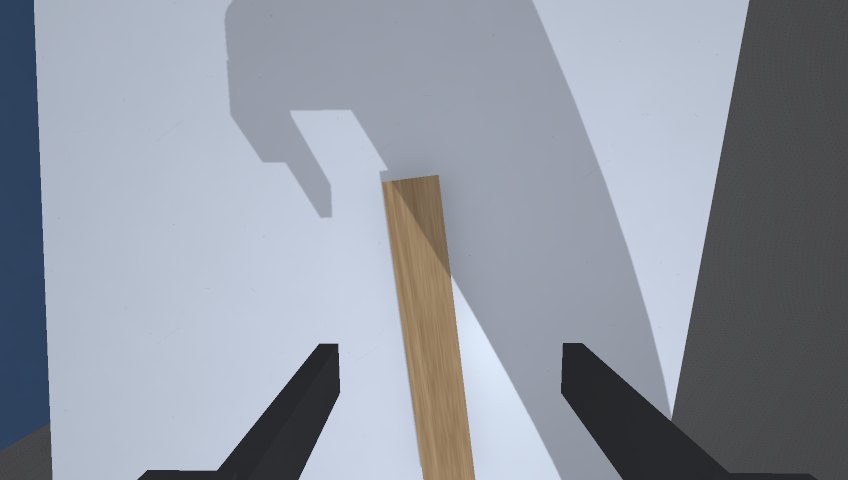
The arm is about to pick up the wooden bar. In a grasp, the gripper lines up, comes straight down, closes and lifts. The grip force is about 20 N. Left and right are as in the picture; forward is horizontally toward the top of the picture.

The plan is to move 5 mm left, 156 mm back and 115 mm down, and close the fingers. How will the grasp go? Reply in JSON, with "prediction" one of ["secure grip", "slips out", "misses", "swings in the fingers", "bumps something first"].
{"prediction": "secure grip"}
